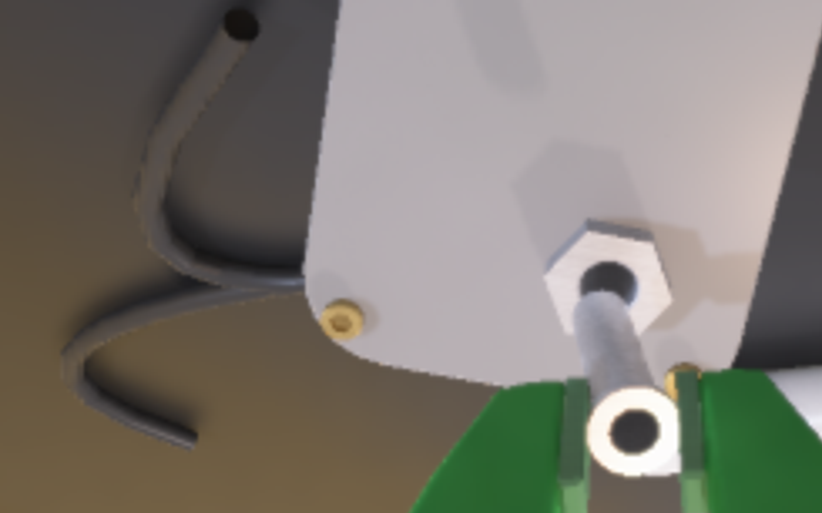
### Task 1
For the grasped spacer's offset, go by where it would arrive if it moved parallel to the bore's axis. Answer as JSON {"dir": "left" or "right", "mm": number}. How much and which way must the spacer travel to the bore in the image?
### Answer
{"dir": "right", "mm": 0.8}
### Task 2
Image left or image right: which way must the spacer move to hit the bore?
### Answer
Image right
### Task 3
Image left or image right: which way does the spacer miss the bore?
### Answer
Image left
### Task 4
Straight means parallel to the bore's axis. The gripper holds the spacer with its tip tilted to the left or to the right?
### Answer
The tip is tilted to the left.
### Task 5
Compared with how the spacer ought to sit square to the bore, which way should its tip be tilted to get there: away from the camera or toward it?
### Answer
Toward it
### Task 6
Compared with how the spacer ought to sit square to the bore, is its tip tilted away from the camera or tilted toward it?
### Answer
Away from the camera
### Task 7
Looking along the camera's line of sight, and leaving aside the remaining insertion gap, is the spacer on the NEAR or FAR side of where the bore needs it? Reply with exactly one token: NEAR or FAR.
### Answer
FAR
